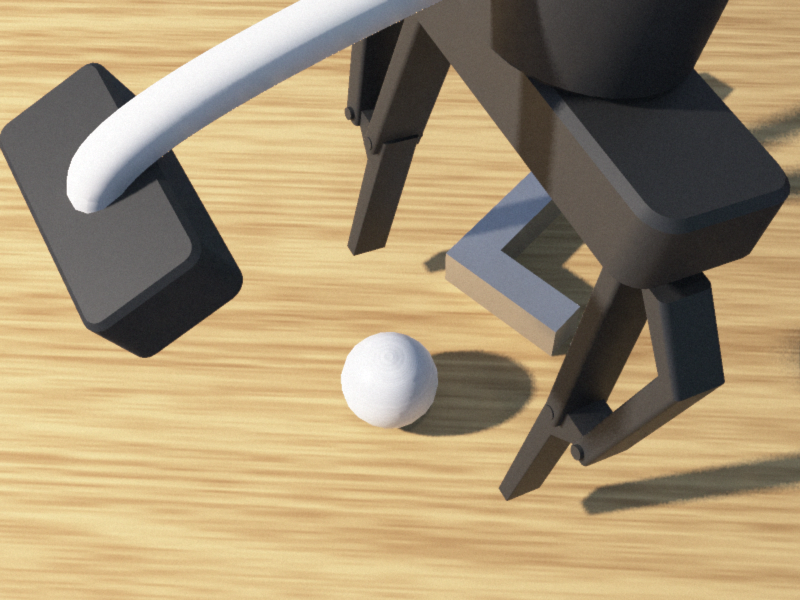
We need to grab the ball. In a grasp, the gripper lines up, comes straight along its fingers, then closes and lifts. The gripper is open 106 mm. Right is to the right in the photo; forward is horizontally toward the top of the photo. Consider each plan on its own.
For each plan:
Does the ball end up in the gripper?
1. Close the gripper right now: No
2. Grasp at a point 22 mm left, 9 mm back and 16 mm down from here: Yes
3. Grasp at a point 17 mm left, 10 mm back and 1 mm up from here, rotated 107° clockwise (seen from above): Yes
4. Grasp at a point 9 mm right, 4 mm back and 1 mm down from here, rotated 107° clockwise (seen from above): Yes
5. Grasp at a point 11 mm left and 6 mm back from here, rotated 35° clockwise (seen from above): Yes
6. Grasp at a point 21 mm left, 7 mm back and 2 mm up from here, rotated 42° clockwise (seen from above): Yes
